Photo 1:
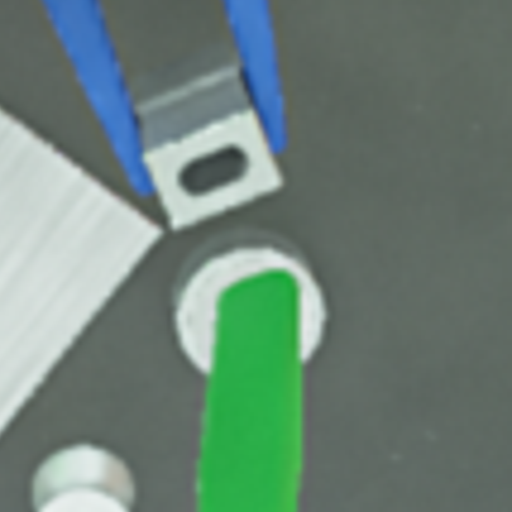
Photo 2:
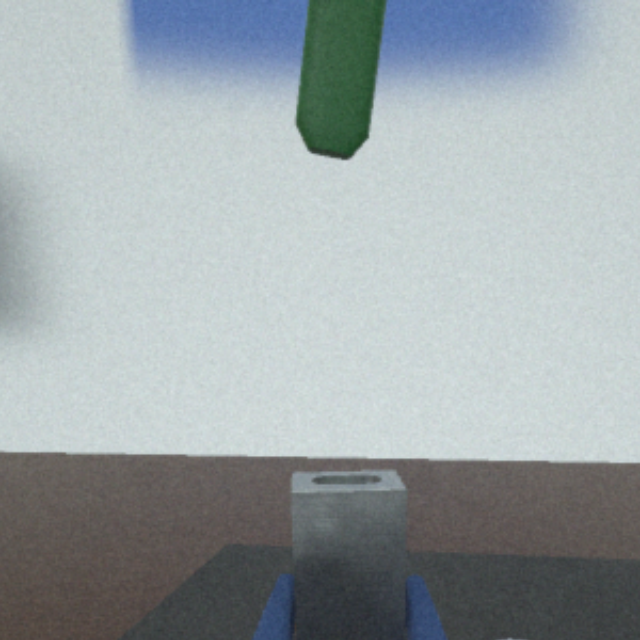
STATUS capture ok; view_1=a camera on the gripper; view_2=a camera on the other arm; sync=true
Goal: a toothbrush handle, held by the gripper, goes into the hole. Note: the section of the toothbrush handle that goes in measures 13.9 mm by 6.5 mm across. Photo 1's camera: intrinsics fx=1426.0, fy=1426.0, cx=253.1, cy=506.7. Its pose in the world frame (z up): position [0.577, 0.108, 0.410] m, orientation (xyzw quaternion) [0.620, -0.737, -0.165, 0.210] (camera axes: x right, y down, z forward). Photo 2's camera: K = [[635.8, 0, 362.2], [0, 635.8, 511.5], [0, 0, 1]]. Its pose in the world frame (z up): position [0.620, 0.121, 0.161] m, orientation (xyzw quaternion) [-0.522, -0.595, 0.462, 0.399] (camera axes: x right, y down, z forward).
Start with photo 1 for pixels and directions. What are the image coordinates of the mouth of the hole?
(213, 171)

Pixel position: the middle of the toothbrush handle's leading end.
(258, 283)

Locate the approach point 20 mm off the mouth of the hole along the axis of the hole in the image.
(220, 199)

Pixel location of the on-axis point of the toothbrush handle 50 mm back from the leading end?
(249, 453)

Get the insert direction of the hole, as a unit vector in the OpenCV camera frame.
[-0.09, -0.47, 0.88]

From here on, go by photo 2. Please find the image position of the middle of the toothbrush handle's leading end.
(329, 153)

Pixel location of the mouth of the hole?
(346, 479)

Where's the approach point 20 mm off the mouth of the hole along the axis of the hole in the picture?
(345, 384)

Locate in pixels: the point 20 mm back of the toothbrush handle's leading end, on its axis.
(343, 33)

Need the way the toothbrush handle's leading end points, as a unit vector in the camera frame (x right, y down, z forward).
[-0.14, 0.97, 0.21]

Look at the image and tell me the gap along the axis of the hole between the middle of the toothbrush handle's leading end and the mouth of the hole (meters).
0.062 m

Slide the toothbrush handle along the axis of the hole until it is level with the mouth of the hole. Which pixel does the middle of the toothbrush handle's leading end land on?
(335, 477)

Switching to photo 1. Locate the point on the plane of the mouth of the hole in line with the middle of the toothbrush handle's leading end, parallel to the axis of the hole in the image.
(229, 178)

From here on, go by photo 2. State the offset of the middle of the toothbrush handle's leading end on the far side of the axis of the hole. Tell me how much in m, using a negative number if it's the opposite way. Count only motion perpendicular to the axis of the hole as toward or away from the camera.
0.002

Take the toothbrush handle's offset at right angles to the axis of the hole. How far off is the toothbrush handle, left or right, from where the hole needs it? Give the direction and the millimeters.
2 mm left

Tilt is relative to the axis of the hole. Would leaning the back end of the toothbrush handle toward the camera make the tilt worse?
No

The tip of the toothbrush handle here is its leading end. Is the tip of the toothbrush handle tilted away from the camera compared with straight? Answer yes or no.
no

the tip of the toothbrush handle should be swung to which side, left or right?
right

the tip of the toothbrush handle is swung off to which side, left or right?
left
